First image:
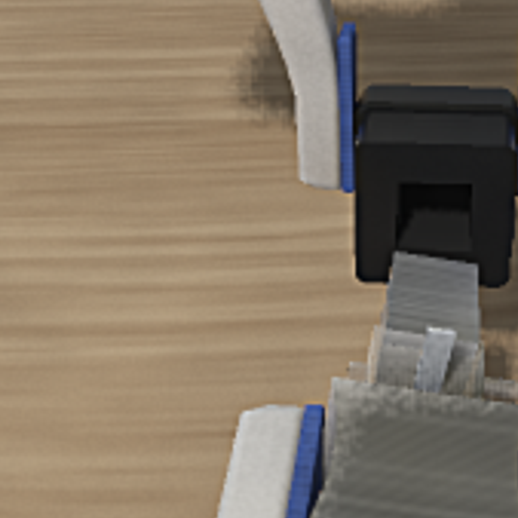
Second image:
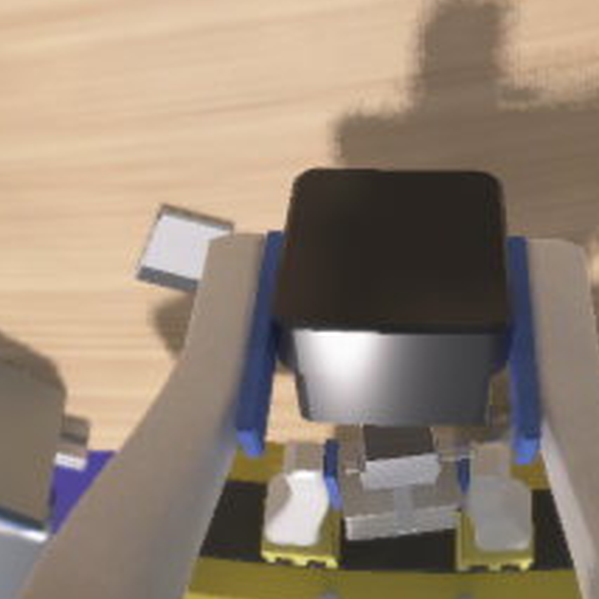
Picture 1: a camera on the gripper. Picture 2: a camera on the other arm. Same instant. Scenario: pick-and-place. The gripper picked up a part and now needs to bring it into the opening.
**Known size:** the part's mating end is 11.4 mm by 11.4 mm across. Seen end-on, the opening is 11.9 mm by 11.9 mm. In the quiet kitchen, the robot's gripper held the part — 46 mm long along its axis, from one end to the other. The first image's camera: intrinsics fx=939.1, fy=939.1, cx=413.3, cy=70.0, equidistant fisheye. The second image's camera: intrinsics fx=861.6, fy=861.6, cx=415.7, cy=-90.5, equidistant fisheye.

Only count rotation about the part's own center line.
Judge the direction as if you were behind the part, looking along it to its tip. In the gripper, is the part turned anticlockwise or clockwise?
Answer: clockwise
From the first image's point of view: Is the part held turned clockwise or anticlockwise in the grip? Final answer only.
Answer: clockwise
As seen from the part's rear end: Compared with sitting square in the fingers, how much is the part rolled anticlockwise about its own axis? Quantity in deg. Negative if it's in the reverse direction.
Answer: -9
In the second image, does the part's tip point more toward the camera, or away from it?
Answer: toward
